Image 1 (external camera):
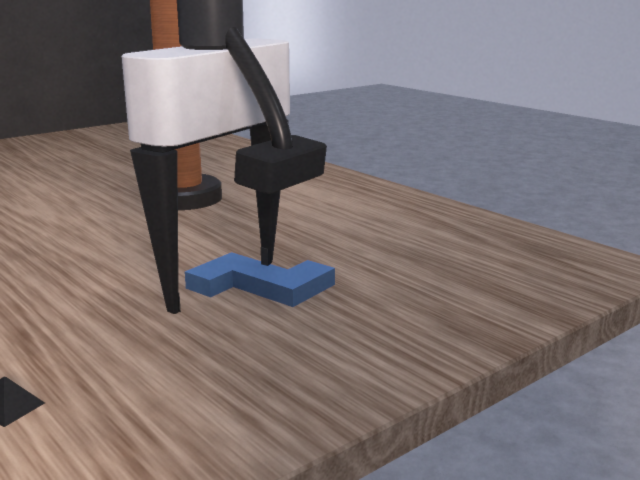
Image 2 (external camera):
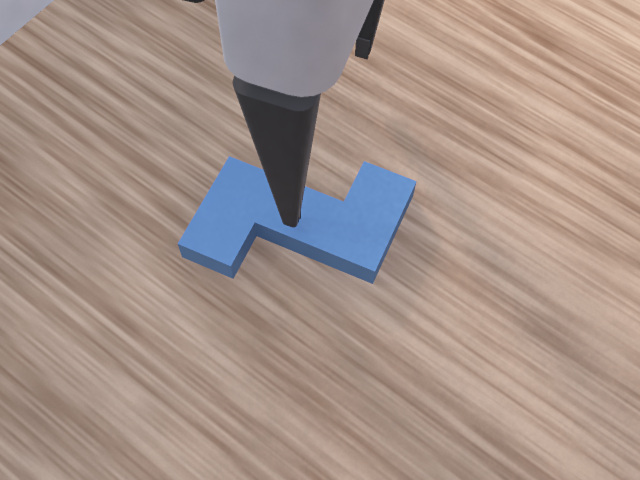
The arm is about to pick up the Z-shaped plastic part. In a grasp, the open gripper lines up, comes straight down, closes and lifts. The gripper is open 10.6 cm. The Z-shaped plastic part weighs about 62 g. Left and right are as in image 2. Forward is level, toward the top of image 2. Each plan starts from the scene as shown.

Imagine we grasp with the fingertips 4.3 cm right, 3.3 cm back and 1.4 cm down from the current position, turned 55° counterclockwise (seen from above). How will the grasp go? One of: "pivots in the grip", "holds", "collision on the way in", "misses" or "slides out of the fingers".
slides out of the fingers

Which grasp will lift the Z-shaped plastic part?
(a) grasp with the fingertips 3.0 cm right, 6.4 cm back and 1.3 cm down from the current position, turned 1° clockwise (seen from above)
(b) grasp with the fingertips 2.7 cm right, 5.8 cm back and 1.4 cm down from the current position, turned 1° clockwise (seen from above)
(b)

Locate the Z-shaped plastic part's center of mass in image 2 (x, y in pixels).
(299, 219)
